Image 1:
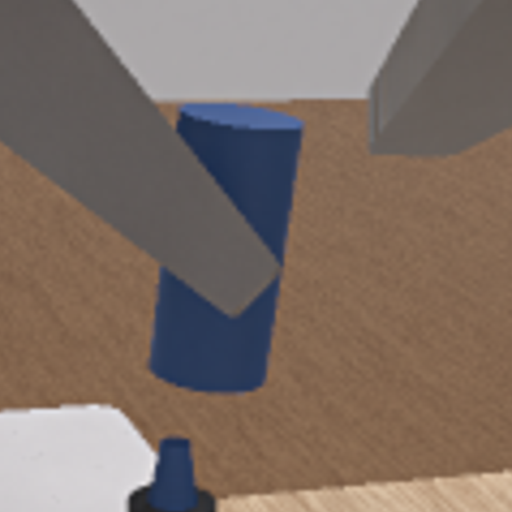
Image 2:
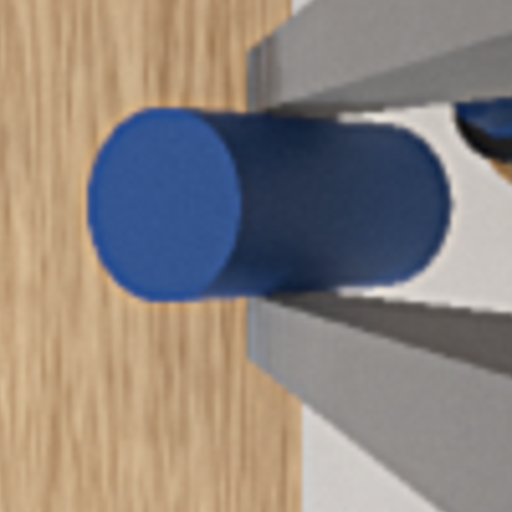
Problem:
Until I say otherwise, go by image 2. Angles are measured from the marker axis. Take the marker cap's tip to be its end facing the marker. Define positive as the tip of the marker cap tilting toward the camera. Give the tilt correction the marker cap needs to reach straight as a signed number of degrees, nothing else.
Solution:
-4
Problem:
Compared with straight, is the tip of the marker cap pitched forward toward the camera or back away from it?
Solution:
The tip is pitched forward toward the camera.
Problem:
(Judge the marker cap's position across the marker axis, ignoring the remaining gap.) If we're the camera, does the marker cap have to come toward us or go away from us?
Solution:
toward us
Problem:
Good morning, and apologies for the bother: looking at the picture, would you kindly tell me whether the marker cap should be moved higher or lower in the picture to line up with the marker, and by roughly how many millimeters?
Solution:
Higher, by 12 mm
